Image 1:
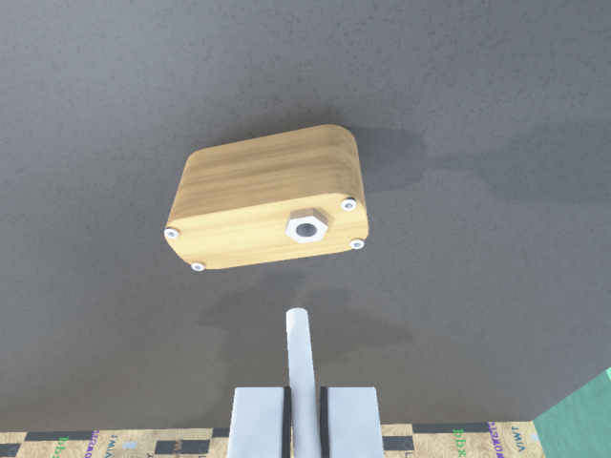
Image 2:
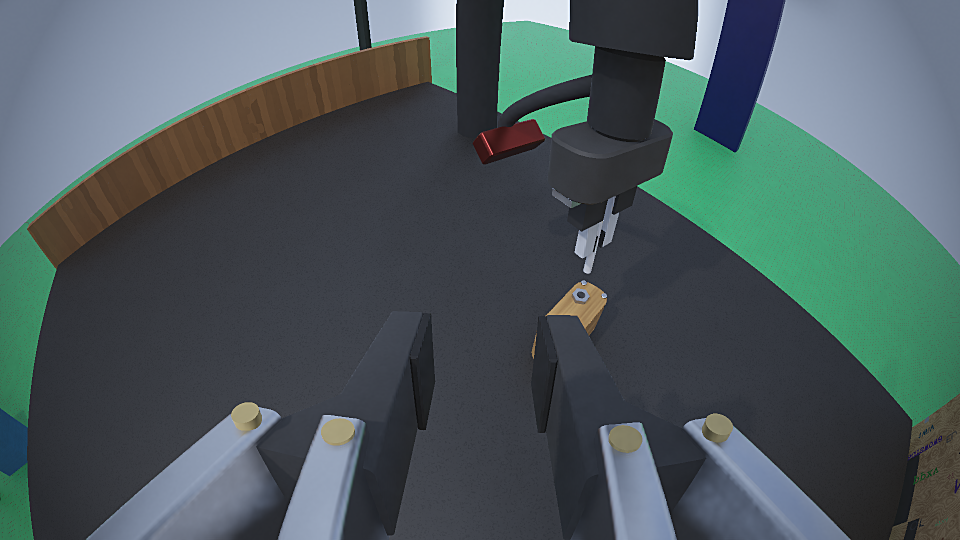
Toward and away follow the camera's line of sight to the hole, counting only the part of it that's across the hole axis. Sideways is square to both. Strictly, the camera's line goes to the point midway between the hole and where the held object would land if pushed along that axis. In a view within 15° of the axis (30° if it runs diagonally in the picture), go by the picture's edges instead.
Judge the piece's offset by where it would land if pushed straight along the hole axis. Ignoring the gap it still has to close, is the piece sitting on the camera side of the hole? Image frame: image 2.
Yes

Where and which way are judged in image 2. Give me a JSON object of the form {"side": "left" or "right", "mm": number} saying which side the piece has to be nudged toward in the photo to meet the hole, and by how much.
{"side": "right", "mm": 1.5}

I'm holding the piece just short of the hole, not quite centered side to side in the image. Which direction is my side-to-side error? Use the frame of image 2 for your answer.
Leftward.

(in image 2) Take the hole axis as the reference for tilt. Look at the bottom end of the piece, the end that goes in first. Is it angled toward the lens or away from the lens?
toward

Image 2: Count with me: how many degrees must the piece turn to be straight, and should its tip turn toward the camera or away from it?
8 degrees, away from the camera.

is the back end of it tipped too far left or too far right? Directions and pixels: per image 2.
left

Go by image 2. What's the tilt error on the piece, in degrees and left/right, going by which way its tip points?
3° right

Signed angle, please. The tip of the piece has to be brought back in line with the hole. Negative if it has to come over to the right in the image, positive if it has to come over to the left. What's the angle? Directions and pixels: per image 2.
3°
